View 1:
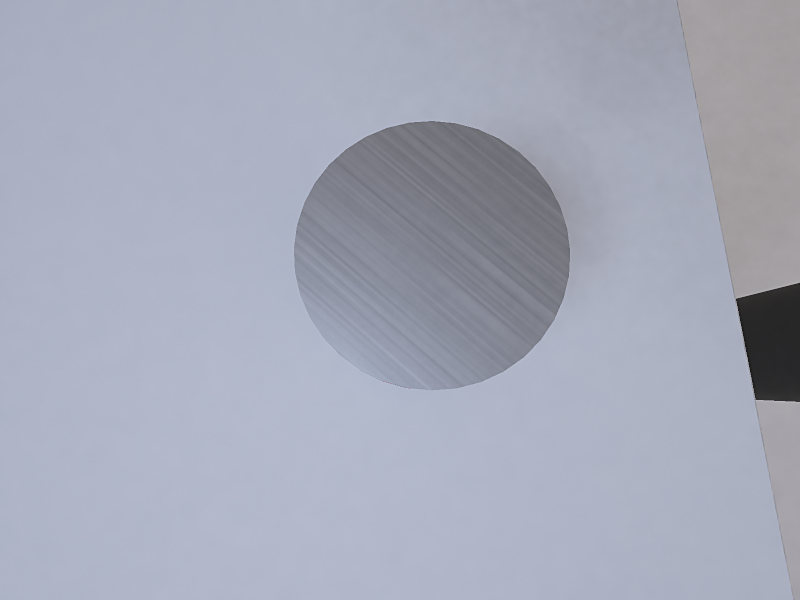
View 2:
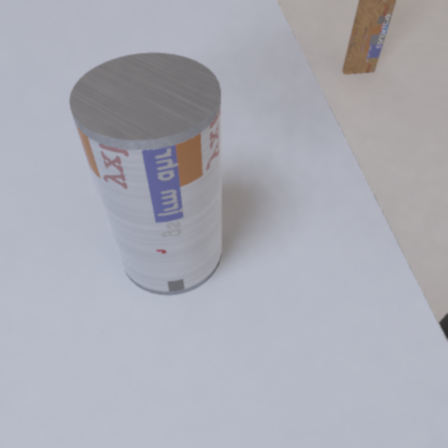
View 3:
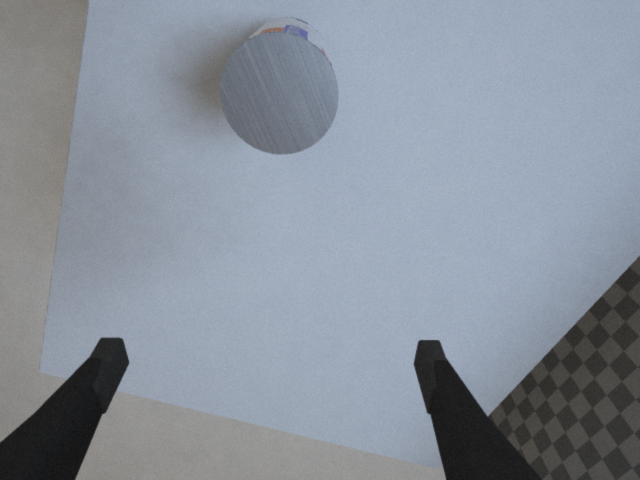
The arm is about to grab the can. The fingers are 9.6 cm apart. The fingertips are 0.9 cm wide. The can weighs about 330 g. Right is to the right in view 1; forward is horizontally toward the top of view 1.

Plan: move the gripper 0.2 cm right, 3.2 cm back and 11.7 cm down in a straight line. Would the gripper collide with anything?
No
